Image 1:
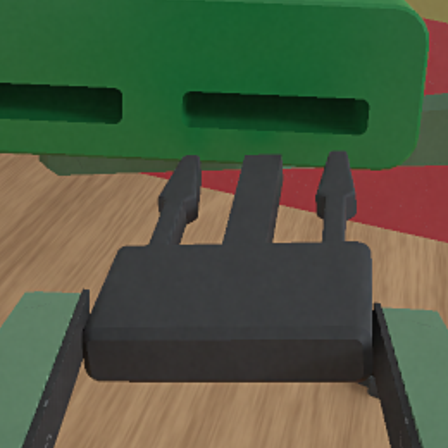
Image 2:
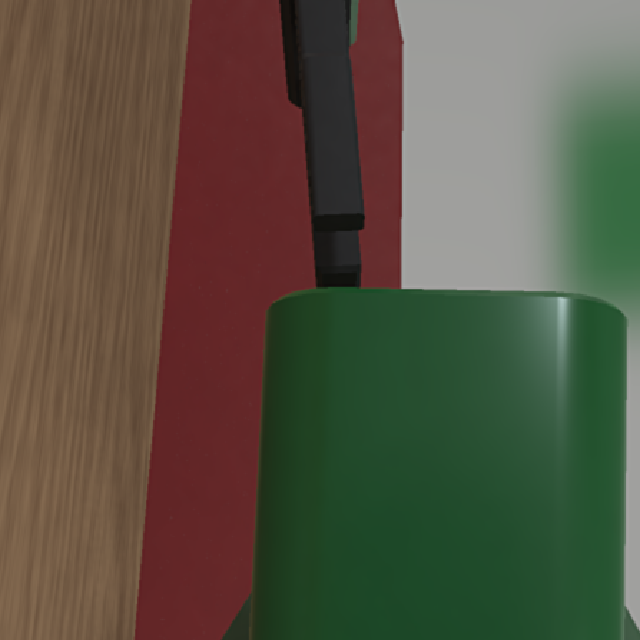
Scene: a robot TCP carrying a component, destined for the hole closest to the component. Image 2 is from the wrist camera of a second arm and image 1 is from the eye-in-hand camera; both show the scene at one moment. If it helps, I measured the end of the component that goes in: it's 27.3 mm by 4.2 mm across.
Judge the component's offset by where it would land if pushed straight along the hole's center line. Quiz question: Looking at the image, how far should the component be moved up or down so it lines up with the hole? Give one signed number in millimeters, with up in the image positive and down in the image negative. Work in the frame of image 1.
+5.8 mm
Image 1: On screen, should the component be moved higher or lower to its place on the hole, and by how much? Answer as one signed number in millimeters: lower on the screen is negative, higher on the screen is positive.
+5.8 mm
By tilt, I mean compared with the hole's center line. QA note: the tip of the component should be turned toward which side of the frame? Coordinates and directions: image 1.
Left
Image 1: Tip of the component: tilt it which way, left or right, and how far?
5° to the left
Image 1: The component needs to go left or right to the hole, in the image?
Right
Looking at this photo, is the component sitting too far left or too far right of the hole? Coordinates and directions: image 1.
It's sitting too far left.
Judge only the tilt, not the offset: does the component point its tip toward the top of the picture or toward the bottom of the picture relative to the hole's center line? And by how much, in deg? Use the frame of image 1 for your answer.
7° up
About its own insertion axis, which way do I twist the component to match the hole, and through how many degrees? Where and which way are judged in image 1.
Clockwise, through 7 degrees.
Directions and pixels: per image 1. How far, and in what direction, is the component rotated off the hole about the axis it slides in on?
7 degrees counterclockwise
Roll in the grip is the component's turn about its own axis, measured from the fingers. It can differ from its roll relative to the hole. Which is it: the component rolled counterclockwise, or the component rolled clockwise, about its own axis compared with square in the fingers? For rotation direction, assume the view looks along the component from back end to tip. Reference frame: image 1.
counterclockwise
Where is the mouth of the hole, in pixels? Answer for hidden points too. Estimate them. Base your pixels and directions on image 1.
(275, 113)
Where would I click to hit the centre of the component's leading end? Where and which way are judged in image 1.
(264, 166)
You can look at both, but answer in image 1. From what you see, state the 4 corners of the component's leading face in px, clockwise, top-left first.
(181, 155), (347, 150), (348, 176), (184, 181)
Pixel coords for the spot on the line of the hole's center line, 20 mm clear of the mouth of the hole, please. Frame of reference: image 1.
(278, 148)
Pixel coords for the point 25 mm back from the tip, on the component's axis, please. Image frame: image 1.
(247, 246)
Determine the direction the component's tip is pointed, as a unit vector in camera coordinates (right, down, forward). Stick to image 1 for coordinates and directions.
[0.12, -0.49, 0.86]
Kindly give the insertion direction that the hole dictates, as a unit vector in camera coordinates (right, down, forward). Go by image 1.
[0.03, -0.37, 0.93]
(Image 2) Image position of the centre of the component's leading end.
(339, 284)
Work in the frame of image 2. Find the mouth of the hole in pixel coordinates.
(396, 374)
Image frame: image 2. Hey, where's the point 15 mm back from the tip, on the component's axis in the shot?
(327, 142)
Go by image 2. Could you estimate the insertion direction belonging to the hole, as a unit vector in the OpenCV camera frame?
[-0.03, 0.99, -0.09]
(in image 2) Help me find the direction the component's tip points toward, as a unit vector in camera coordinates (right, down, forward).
[0.10, 0.98, -0.19]
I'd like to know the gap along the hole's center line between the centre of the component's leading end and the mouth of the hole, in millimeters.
9.0
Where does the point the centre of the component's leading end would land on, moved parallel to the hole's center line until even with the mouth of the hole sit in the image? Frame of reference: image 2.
(335, 377)
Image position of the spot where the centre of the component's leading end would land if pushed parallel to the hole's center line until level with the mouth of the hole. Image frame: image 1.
(263, 149)
